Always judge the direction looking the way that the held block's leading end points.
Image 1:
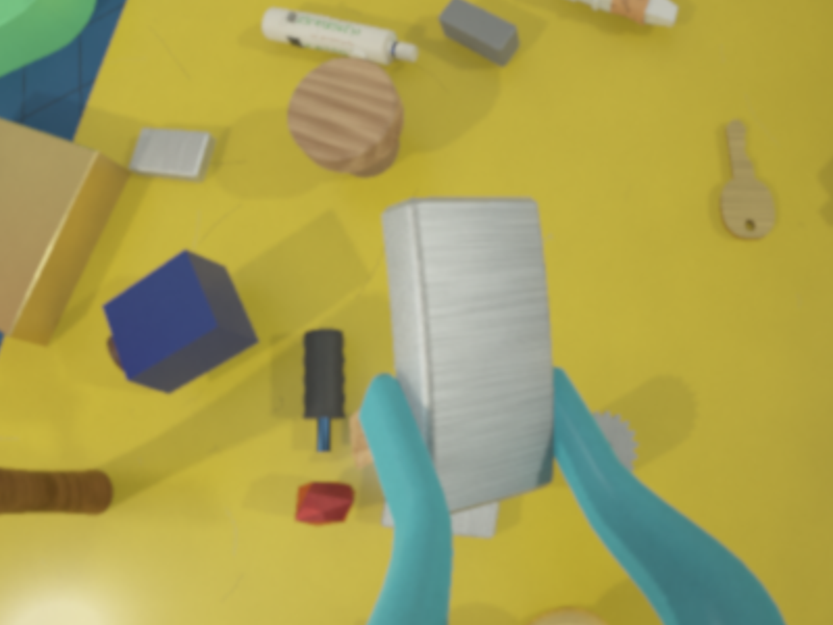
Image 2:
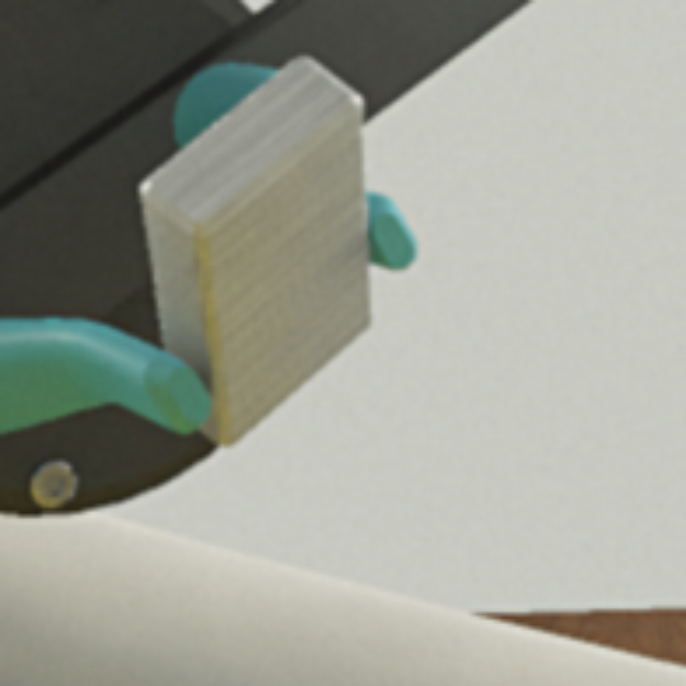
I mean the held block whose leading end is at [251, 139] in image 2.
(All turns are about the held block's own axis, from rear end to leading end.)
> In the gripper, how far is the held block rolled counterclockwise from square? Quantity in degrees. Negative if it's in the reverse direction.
-6
